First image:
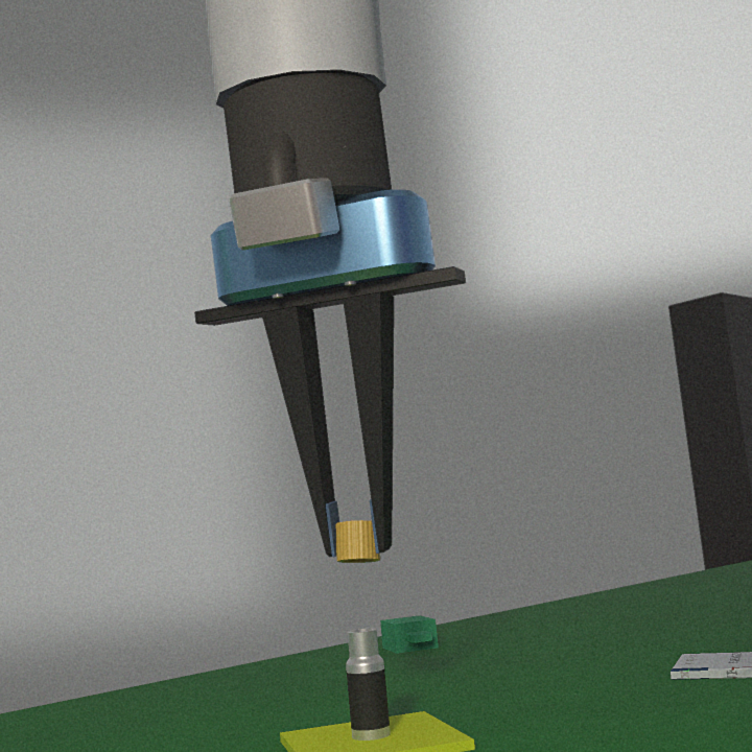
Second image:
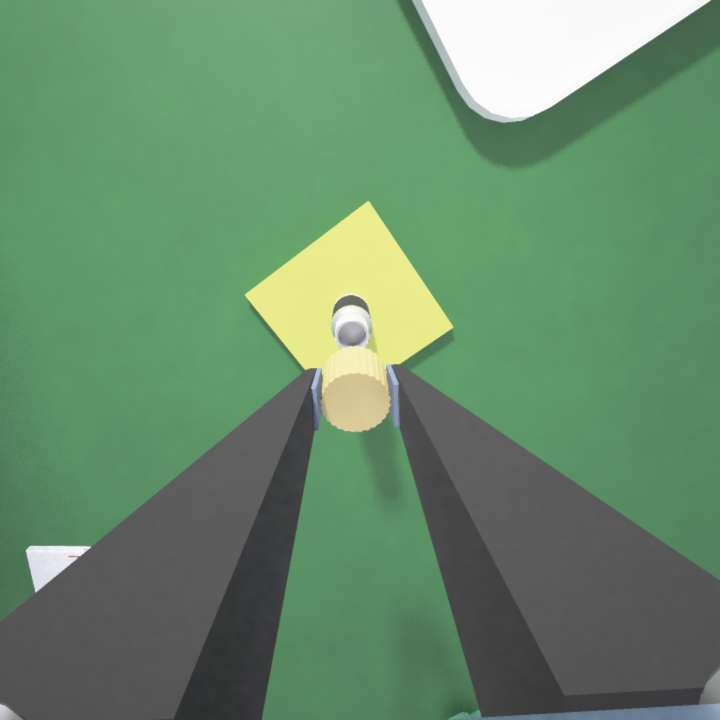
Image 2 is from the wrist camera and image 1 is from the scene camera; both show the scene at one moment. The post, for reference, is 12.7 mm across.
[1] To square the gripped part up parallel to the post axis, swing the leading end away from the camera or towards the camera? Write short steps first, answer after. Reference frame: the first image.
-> If it were straight, the gripped part would be seen about 88° from end-on
It's seen about 96° from end-on
Its back end leans 96 - 88 = 8° away from the camera, so its leading end points towards the camera
Answer: Away
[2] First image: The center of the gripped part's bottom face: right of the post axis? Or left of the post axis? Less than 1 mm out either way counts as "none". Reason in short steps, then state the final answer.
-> Leading end at [358, 560], post at [361, 630]
Gap along the axis ≈ 29.4 mm
Pushed straight on, it lands at [364, 628]
Its miss has a component of 2.9 px right
Scale that way ≈ 2.3 px/mm
Offset = 2.9 / 2.3 = 1.3 mm
Answer: Right
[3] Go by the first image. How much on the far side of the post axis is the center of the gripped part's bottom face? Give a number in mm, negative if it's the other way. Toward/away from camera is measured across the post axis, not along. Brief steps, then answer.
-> The first image: leading end at [358, 560], post at [361, 630]
The second image: leading end at [354, 374], post at [352, 336]
Let g be the gap along the axis, d the offset away from the first image's camera, and s the offset to the right in the first image
s ≈ 1.2 mm
In the first image it looks 29.7 mm out along the axis: 0.99 g + 0.11 d = 29.7
In the second image it looks 11.7 mm out along the axis: 0.26 g + 0.9 d + 0.34 s = 11.7
Solving: g = 29.6 mm, d = 4.0 mm
Answer: 4.0
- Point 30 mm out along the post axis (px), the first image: [355, 560]
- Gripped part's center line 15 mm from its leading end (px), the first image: [357, 526]
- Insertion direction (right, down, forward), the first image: [0.09, 0.99, -0.14]
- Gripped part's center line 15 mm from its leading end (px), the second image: [355, 400]
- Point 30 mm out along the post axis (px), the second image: [353, 362]
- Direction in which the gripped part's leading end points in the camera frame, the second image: [-0.03, -0.46, 0.89]
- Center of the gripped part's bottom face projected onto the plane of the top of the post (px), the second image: [353, 347]
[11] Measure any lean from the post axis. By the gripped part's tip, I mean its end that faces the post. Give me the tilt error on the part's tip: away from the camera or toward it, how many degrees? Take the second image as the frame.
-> Toward the camera, 9°
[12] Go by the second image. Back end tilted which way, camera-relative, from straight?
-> Away from the camera.
